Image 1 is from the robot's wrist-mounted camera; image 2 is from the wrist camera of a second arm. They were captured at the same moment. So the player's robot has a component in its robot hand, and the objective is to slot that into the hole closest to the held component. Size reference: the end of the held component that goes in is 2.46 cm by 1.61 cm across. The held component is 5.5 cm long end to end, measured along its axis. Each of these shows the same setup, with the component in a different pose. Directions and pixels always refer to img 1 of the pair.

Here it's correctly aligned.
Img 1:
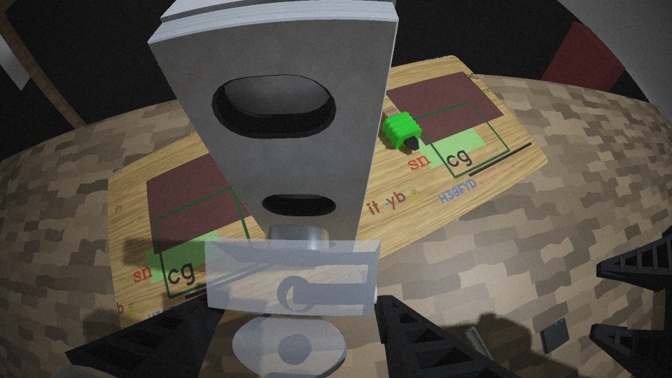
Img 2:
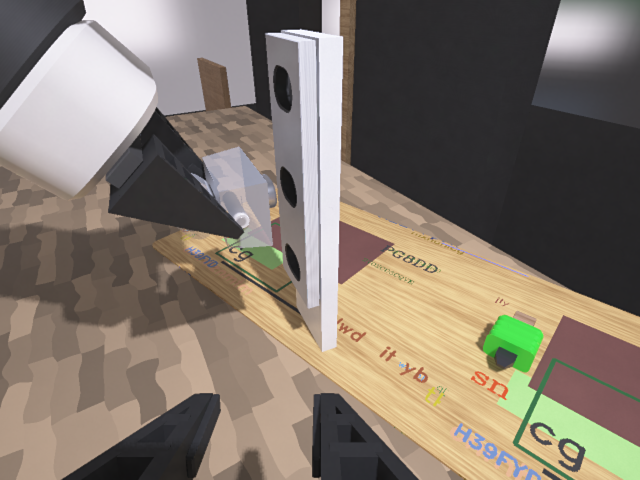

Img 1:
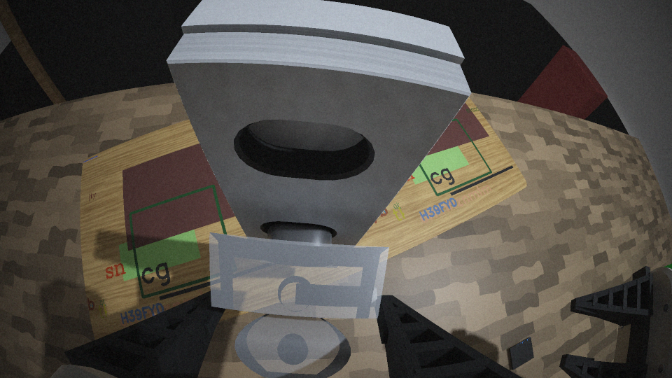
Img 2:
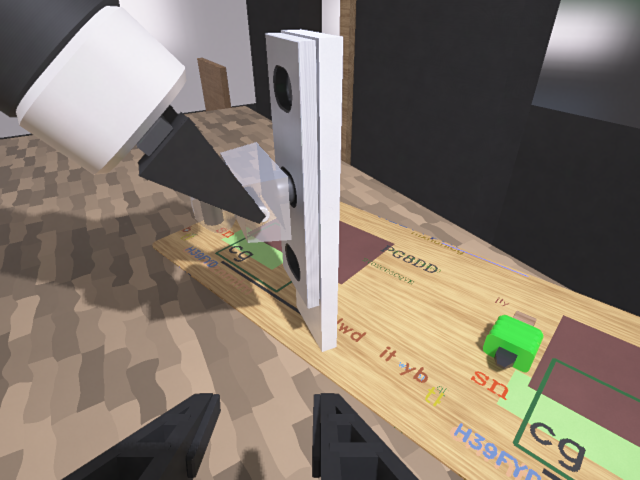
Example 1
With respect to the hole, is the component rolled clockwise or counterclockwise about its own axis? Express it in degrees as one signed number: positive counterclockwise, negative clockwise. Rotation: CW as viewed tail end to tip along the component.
0.0

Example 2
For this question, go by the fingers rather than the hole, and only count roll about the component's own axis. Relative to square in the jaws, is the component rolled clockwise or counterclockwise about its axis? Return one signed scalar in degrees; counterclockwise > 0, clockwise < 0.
-8.2

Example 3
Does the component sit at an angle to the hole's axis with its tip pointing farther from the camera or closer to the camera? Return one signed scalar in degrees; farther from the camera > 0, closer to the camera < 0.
0.0
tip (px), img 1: (299, 231)
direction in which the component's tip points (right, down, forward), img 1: [0.03, -0.90, 0.44]

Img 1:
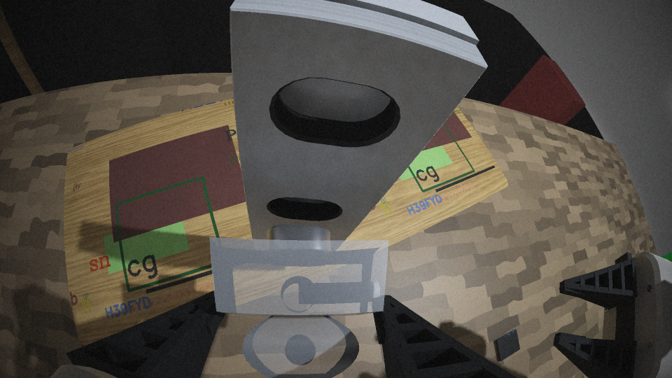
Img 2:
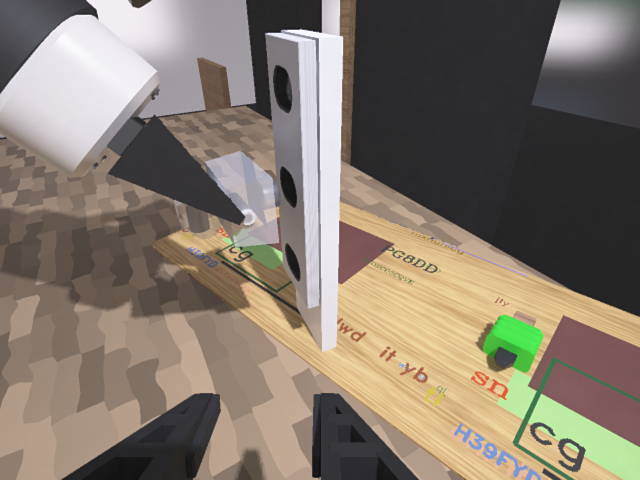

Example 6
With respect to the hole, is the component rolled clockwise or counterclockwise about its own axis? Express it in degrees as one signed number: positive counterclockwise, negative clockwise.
4.3

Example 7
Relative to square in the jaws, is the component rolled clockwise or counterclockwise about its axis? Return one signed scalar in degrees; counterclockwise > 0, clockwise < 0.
-8.6

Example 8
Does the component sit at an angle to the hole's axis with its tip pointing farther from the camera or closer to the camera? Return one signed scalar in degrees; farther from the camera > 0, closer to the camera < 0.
0.0
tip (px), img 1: (298, 231)
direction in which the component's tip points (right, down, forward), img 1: [-0.05, -0.89, 0.46]

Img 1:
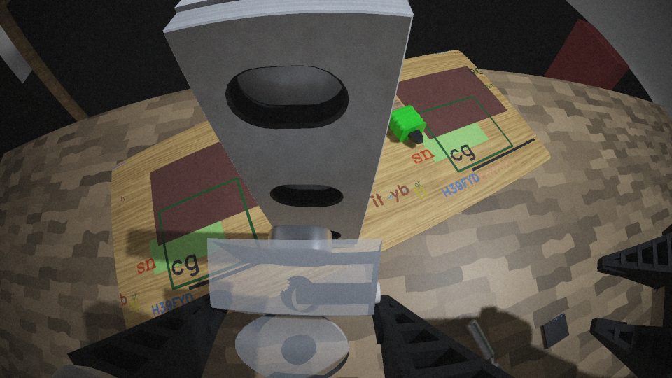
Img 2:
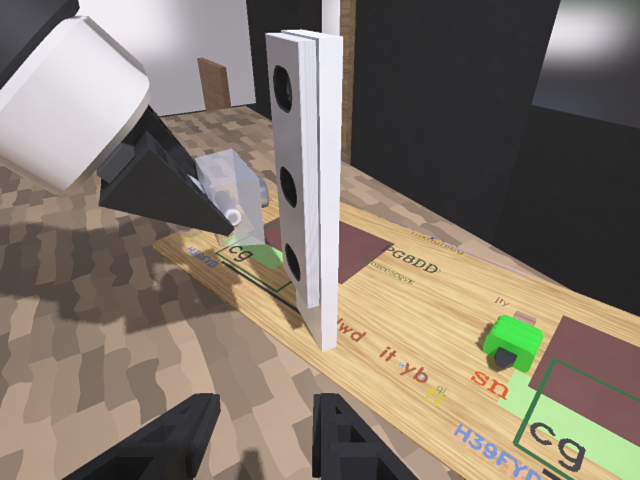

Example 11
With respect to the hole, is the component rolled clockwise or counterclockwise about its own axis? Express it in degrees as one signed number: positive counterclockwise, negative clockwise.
3.0

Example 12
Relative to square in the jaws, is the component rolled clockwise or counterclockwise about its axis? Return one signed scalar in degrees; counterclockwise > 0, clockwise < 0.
3.0

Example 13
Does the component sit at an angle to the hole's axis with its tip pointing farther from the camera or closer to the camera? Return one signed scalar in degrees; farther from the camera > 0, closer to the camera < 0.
1.5
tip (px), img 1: (300, 231)
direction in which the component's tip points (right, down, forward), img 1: [0.00, -0.89, 0.46]

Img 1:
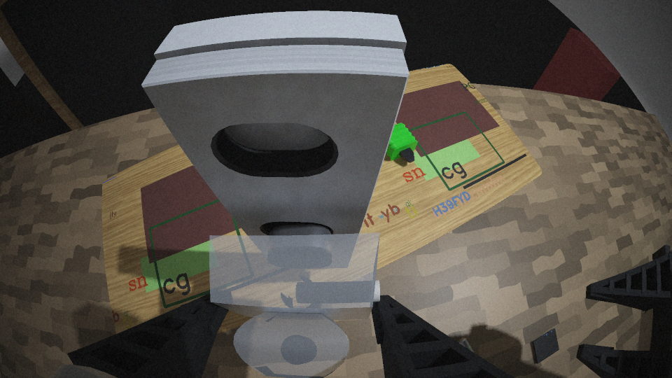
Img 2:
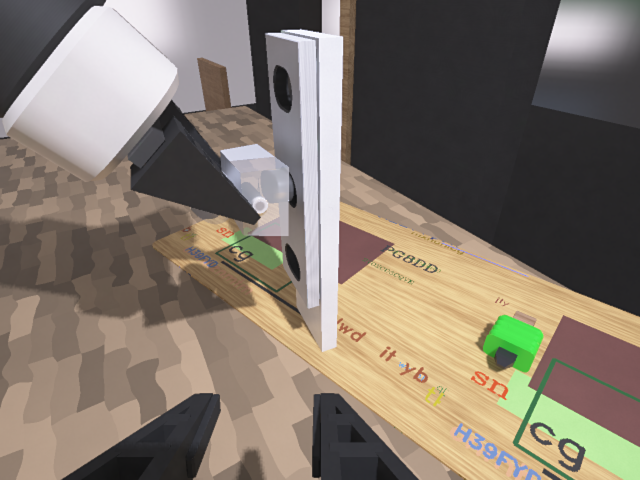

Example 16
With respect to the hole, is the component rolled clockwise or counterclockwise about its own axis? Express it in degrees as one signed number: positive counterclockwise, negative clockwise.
5.8

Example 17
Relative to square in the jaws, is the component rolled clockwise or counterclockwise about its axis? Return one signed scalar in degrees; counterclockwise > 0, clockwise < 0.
4.1

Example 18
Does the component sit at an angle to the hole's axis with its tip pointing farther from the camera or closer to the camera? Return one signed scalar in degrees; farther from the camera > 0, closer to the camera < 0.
5.6
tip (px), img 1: (300, 232)
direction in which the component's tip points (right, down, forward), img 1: [0.00, -0.84, 0.55]
